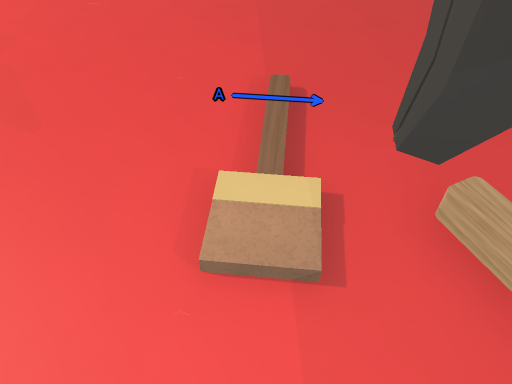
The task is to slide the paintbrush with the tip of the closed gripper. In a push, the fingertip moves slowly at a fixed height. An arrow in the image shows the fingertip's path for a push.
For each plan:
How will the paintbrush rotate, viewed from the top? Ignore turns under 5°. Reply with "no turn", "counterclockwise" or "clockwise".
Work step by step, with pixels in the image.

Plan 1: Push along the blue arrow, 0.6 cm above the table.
Center of mass: (269, 182)
Path: (233, 95) to (320, 100)
Looking along the push, its line passes 10.0 cm left of the center of mass.
Pushing on the left turns it clockwise.
Answer: clockwise
